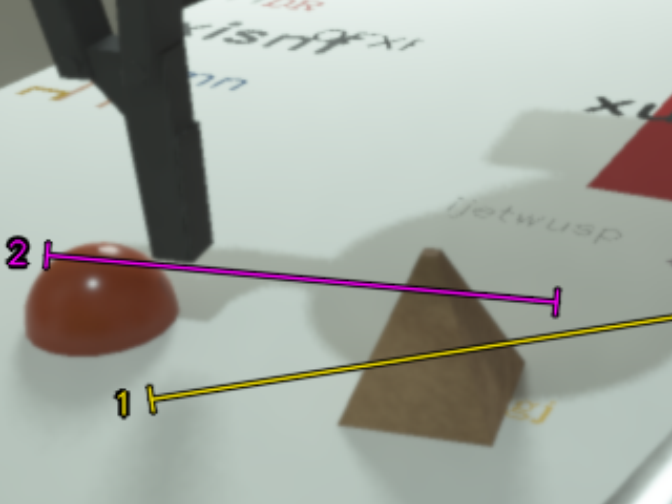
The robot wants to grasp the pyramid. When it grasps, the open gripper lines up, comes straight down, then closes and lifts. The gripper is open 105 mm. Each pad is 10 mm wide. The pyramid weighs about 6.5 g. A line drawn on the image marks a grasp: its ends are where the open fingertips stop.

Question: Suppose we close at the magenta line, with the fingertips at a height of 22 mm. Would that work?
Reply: Yes.
